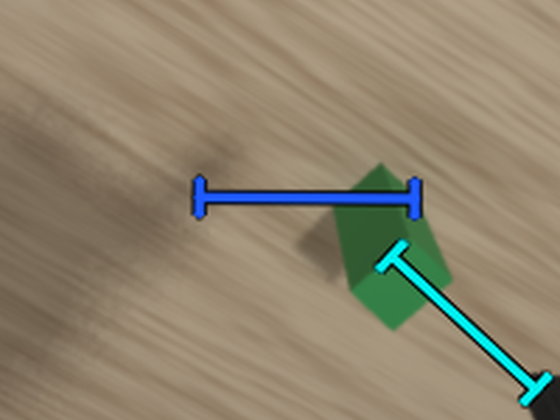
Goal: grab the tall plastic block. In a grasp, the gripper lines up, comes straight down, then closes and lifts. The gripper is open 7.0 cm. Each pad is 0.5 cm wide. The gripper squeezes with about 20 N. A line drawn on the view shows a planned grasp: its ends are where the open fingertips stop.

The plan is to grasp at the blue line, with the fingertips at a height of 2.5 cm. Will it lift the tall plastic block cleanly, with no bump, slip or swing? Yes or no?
No
